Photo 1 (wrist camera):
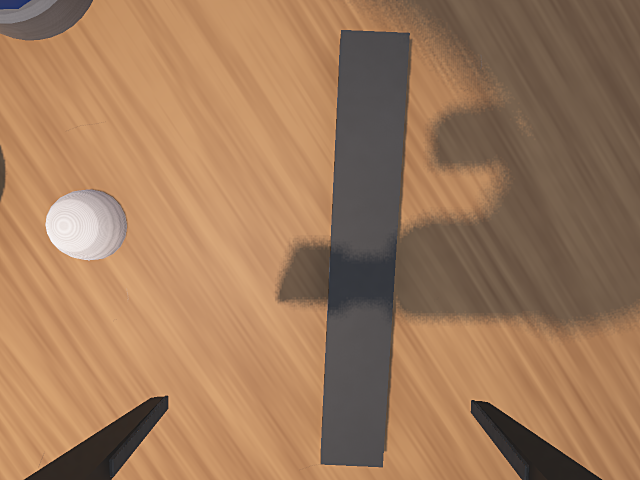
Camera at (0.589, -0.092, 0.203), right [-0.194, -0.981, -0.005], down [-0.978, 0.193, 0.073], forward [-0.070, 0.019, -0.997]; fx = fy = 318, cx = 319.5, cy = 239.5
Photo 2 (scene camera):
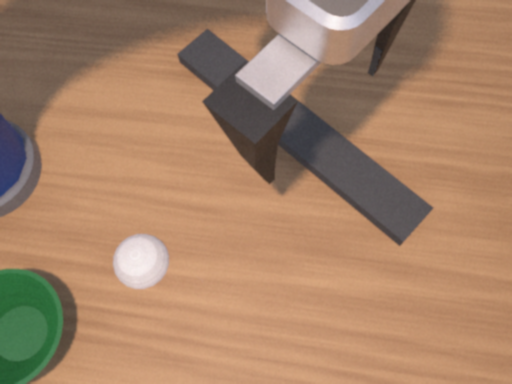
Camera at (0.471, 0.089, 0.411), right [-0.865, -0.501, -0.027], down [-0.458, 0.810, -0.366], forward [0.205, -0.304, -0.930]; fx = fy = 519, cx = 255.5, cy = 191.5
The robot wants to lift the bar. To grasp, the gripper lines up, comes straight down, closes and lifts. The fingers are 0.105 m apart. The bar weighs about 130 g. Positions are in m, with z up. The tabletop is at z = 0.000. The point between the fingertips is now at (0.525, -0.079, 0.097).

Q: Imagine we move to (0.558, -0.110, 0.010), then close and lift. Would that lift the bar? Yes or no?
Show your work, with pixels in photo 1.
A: Open fingertips: (273, 259) and (445, 261)
Their height above the table: 0.010 m
Way in: clear.
The fingers overlap it by 0.004 m from their tips.
Width at the pads: 0.039 m
Once gripped, the pads press on it head-on.
Weight: about 130 g
Center of mass: (361, 258), 0.003 m horizontally from the middle of where it's gripped
The pads can hold that.
Answer: Yes

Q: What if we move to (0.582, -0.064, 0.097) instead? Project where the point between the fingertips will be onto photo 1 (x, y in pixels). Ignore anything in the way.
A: (242, 252)

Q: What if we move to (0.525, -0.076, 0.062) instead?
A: (314, 361)

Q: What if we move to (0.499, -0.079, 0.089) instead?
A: (333, 458)

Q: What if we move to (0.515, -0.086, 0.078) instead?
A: (341, 397)
